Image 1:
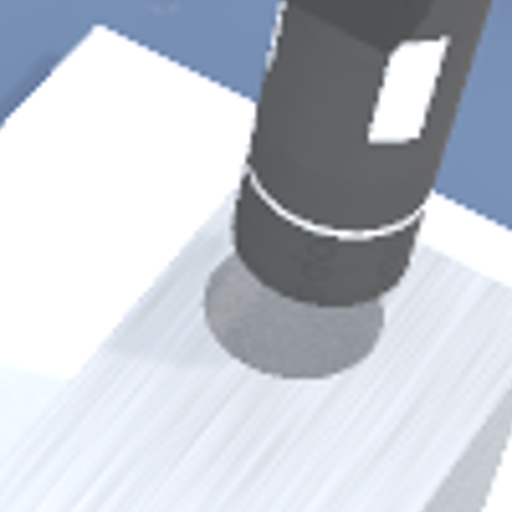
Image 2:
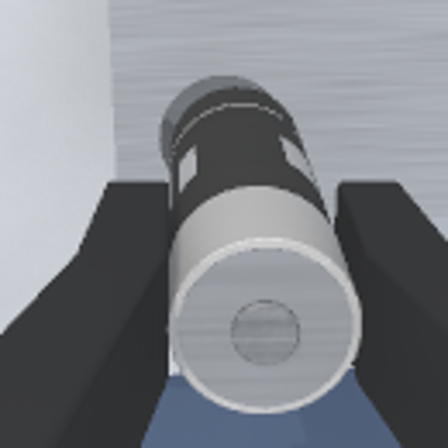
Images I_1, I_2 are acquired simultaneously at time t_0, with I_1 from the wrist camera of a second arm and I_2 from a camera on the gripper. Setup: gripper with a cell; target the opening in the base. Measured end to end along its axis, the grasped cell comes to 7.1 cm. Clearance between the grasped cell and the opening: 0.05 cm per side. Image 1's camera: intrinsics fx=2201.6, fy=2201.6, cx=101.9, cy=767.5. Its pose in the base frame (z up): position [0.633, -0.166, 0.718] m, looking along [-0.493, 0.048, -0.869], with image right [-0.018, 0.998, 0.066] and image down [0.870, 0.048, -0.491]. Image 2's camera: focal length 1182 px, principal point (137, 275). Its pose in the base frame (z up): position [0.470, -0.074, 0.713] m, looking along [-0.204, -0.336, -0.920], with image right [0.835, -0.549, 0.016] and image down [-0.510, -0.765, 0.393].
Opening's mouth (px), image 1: (293, 308)
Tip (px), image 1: (320, 241)
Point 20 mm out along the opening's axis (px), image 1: (318, 190)
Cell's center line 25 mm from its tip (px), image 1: (365, 72)
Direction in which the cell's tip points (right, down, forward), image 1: [-0.11, 0.51, 0.85]
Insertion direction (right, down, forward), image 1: [-0.07, 0.49, 0.87]
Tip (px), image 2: (235, 149)
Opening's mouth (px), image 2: (222, 137)
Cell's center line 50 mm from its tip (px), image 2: (253, 262)
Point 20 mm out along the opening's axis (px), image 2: (233, 173)
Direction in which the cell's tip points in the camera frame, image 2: [0.03, -0.38, 0.93]
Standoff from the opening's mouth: 14 mm
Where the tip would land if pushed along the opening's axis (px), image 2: (227, 126)
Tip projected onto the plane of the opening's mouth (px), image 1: (303, 320)

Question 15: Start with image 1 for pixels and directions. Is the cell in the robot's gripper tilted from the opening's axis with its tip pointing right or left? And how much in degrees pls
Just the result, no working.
Left, 2°

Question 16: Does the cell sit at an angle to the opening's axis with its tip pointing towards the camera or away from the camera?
Towards

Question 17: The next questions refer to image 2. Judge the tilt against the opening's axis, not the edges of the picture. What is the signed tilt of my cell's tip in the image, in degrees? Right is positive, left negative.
2°

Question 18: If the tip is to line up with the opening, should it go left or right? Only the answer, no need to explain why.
Left

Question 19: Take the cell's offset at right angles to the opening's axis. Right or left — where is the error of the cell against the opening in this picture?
Right
